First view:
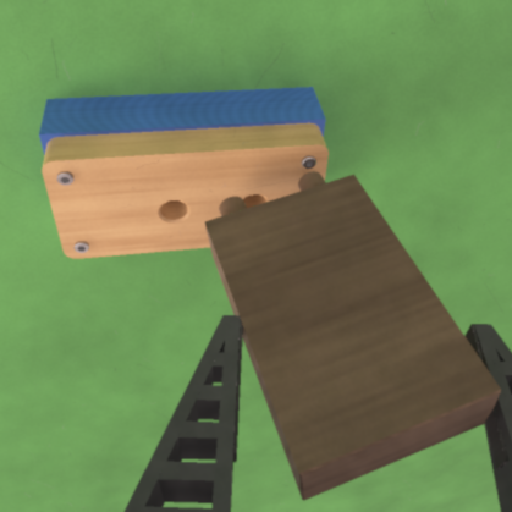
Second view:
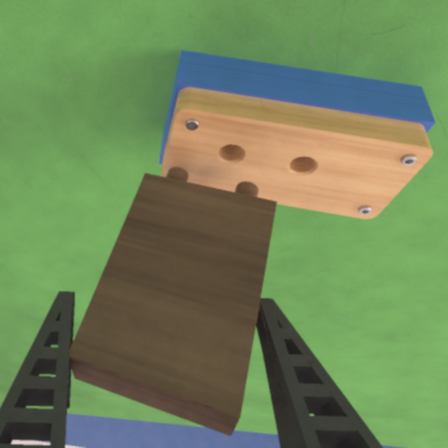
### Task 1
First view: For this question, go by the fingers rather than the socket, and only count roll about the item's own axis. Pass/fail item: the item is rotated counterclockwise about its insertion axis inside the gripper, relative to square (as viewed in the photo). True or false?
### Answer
True
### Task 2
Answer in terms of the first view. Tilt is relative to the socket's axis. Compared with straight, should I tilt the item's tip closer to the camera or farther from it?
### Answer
Farther from the camera.
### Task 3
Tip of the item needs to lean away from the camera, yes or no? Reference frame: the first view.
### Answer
Yes
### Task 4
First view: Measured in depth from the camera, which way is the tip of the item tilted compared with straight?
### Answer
Toward the camera
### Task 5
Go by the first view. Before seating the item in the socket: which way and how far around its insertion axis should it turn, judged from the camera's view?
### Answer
clockwise 8°
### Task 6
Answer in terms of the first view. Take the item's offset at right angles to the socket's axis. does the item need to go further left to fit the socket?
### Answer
yes
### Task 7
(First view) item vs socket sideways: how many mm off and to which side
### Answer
16.5 mm, right
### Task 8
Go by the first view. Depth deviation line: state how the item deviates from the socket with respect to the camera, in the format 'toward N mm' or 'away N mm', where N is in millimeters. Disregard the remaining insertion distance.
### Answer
toward 6.8 mm
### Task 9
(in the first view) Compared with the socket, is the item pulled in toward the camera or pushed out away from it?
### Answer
Pulled in
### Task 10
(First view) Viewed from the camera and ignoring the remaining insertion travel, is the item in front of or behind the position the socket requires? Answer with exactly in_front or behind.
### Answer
in_front
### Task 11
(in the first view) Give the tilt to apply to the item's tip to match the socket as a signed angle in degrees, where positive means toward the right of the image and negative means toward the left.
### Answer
+10°
